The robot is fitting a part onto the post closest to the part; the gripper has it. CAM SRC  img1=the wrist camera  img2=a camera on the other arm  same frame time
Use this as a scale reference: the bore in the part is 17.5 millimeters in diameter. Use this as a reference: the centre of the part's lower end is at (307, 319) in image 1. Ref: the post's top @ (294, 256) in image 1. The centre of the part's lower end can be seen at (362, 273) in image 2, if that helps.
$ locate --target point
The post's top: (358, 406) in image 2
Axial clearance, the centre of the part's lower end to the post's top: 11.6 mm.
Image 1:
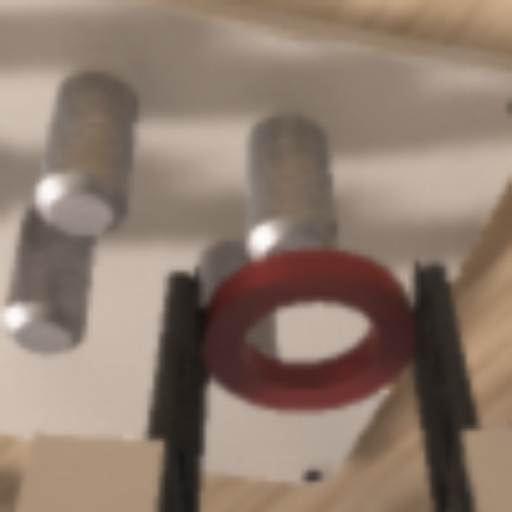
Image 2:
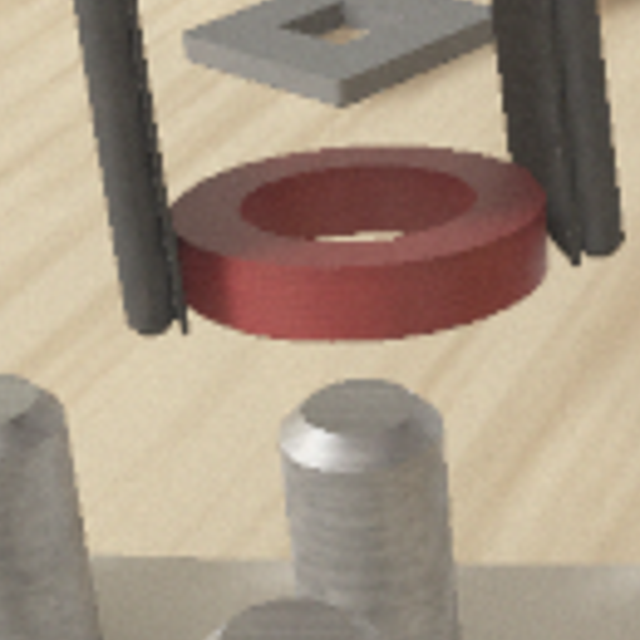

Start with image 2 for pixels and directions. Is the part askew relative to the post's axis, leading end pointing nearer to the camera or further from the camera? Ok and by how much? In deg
6° nearer
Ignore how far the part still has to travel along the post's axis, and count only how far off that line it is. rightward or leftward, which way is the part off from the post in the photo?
rightward
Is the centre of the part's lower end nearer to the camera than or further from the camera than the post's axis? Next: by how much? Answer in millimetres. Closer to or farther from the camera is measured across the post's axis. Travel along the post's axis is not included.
0.8 mm nearer
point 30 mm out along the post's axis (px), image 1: (306, 421)
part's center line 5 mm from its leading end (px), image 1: (310, 344)
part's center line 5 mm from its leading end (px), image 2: (358, 210)
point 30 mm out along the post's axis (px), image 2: (324, 39)
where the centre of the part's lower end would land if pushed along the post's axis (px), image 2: (374, 409)
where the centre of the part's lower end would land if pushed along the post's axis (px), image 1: (302, 260)
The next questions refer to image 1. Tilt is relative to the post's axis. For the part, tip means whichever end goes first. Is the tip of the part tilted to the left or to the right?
The tip is tilted to the left.
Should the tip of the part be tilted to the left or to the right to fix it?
The tip should be tilted to the right.
